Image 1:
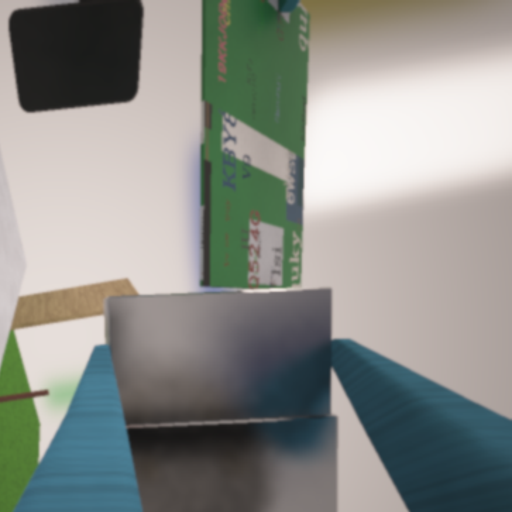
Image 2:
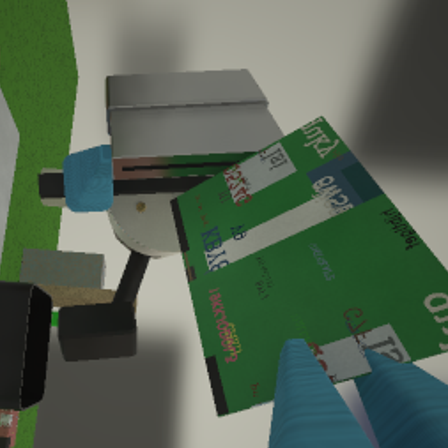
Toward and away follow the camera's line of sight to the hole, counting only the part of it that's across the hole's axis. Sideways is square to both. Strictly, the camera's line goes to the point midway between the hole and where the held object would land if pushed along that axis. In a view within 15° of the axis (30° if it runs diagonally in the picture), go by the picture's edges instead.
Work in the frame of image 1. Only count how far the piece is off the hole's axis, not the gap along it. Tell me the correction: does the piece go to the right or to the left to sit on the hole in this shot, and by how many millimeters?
To the left, 11 millimeters

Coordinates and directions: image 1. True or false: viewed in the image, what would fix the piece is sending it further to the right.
False

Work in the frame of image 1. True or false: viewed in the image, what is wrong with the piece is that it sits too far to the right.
True

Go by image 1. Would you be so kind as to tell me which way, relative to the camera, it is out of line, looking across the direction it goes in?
Away from the camera

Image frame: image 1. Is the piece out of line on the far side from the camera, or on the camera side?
On the far side from the camera, 7 mm.
